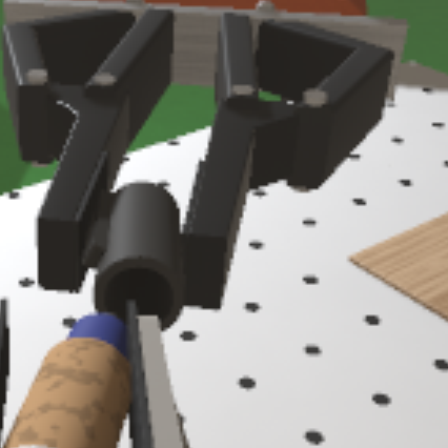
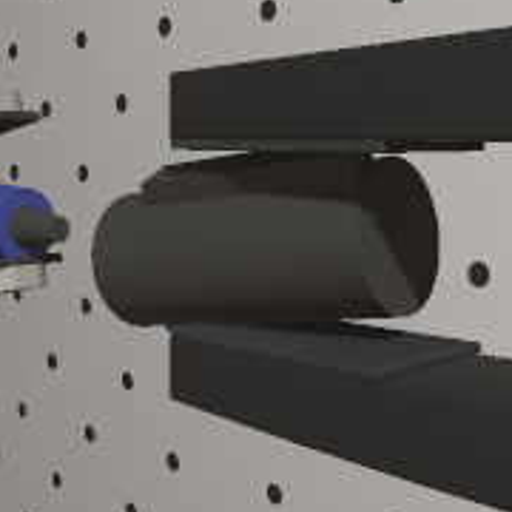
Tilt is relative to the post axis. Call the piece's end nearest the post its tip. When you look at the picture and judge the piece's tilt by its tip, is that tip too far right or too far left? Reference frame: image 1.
The tip is too far right.
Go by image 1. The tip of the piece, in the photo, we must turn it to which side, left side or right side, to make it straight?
left
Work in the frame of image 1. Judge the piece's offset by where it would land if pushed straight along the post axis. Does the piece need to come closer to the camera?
Yes.
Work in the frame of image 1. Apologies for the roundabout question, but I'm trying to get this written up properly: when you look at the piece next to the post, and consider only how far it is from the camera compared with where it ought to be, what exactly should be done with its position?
Move it closer to the camera
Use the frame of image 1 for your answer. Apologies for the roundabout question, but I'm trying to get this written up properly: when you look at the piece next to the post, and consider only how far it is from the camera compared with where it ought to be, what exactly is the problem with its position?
It's too far from the camera
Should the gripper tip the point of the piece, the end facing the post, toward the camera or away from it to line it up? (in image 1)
Away from it
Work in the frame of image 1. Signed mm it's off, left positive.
-3 mm
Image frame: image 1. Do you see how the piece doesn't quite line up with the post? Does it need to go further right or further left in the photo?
It needs to go further left.
